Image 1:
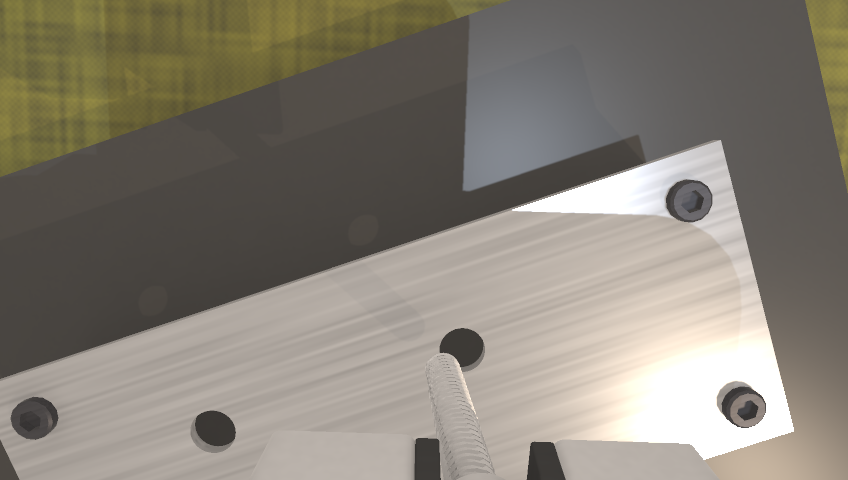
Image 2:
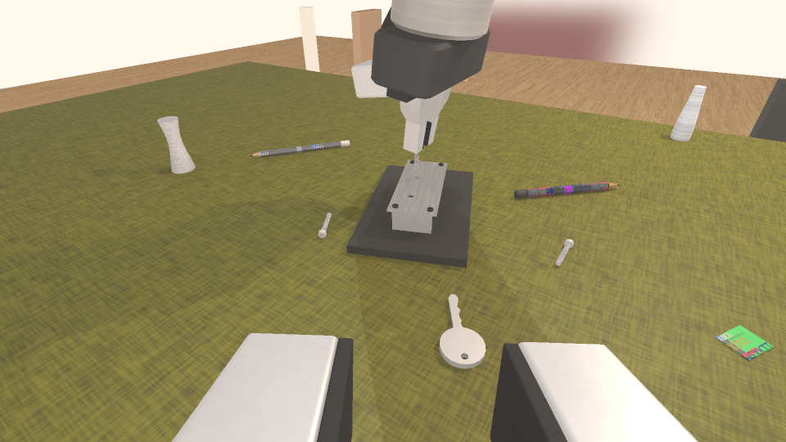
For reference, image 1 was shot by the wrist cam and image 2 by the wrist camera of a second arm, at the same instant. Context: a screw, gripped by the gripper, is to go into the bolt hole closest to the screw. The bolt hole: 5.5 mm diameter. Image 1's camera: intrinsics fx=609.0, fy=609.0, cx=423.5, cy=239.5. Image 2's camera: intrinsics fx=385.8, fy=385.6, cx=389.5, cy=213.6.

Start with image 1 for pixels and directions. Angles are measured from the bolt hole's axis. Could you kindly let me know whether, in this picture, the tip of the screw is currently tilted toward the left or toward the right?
The tip is tilted toward the left.

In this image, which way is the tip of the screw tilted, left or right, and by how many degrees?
Left, 2.4 degrees

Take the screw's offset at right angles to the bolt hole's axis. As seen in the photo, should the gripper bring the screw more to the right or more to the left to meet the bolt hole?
It should bring it more to the right.
